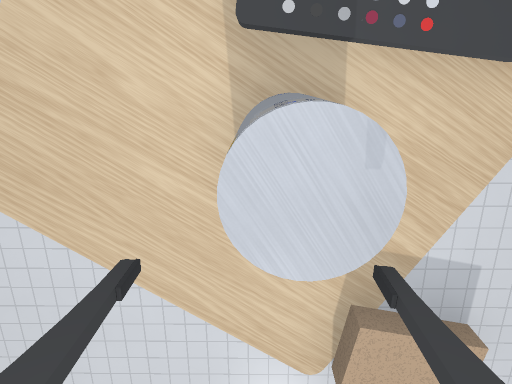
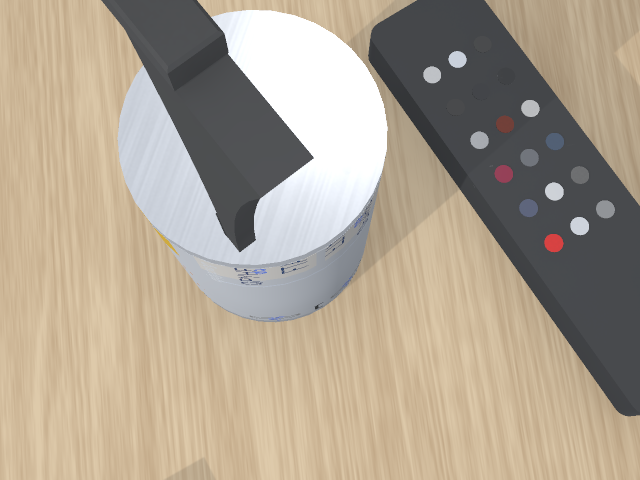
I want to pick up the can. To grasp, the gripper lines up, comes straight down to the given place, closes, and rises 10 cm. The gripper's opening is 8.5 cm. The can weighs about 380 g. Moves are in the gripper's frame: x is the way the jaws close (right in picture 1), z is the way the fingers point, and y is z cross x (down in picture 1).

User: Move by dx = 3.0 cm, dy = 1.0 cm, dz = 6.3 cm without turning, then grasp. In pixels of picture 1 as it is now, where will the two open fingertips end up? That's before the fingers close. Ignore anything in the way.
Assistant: (234, 224) and (390, 228)

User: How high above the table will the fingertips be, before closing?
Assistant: 6.3 cm

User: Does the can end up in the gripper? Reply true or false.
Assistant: false
